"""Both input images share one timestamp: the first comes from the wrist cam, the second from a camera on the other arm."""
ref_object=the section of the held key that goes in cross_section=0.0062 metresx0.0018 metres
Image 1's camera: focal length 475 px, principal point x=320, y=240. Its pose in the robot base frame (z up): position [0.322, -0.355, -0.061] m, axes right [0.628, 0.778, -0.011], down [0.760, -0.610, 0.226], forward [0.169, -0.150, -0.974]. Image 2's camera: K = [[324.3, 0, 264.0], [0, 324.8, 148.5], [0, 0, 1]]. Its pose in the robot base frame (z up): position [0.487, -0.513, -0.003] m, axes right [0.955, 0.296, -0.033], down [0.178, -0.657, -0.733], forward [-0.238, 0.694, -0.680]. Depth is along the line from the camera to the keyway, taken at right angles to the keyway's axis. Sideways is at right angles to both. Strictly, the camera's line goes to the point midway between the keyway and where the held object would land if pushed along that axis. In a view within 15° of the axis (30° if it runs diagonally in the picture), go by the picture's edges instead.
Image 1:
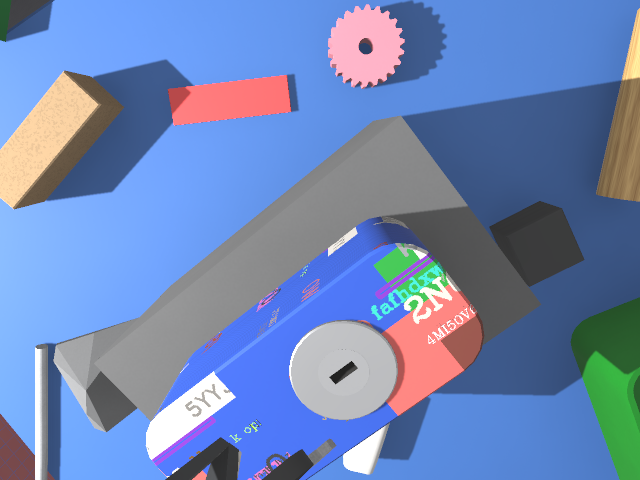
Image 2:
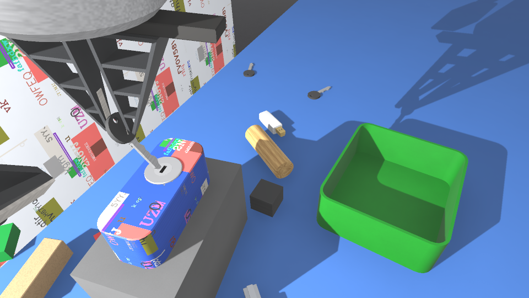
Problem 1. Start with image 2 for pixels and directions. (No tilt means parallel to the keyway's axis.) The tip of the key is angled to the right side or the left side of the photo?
It is angled to the right side.

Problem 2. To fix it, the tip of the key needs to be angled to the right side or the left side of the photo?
It needs to be angled to the left side.

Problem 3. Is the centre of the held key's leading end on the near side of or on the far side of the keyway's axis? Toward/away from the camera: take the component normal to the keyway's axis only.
Near side

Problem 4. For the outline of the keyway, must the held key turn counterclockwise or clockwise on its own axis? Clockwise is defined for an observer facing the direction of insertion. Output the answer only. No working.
Clockwise

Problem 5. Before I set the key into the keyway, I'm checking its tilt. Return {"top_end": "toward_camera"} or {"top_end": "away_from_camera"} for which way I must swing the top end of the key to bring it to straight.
{"top_end": "toward_camera"}

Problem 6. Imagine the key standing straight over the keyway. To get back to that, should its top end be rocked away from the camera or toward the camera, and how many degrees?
Toward the camera, 20 degrees.
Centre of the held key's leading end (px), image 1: x=330, y=444
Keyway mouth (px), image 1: x=343, y=372
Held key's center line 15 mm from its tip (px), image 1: x=306, y=464
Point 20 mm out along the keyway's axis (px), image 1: x=347, y=423
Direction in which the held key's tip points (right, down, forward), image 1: [0.33, 0.16, 0.93]
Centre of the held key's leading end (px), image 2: x=159, y=167
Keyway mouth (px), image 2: x=163, y=169
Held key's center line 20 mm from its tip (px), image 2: x=138, y=145
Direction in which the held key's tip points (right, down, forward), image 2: [0.50, 0.71, 0.49]
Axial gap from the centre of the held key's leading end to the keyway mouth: 12.3 mm
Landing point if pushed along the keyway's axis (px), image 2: x=164, y=180
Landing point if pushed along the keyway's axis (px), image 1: x=330, y=412

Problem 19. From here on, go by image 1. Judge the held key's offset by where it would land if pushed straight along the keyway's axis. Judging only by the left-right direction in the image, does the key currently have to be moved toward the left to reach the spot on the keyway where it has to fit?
No

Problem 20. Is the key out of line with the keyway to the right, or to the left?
left
